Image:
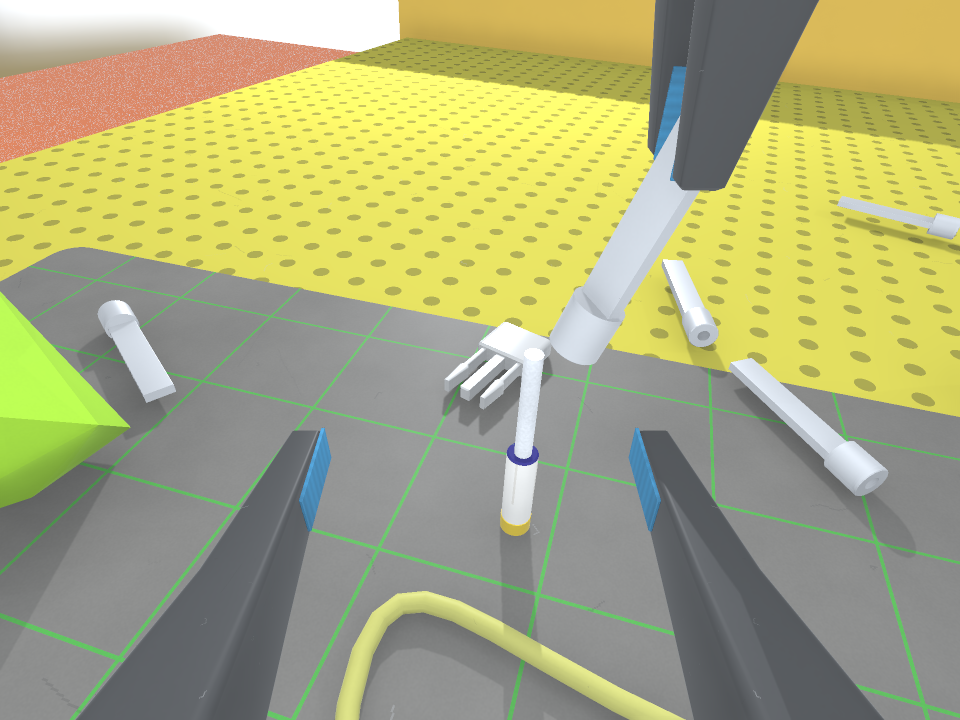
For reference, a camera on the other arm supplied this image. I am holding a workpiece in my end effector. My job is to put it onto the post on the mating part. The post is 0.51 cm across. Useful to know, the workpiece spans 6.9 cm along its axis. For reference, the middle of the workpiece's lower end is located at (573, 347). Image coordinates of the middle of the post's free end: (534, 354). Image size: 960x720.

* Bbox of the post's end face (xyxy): [524, 348, 544, 360]
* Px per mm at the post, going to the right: 4.0
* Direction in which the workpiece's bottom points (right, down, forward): [-0.35, 0.73, 0.59]
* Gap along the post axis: 2.2 mm
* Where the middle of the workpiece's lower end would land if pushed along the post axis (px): (572, 354)
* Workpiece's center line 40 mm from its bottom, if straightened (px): (599, 192)

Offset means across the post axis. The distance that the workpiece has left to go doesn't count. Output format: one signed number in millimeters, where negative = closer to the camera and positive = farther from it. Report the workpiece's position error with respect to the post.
2.1

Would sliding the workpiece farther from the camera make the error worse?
Yes

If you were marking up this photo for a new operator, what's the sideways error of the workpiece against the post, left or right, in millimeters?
Right, 9.4 mm

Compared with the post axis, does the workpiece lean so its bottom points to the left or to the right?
Left
